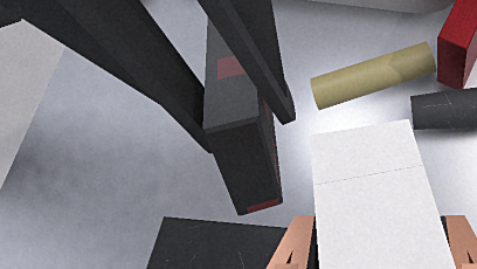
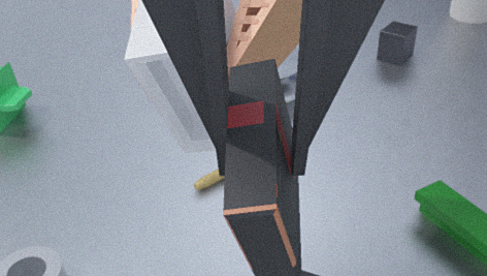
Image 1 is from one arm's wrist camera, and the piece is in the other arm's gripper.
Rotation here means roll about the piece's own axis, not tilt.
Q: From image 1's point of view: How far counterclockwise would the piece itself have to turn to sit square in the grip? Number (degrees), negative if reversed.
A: 12
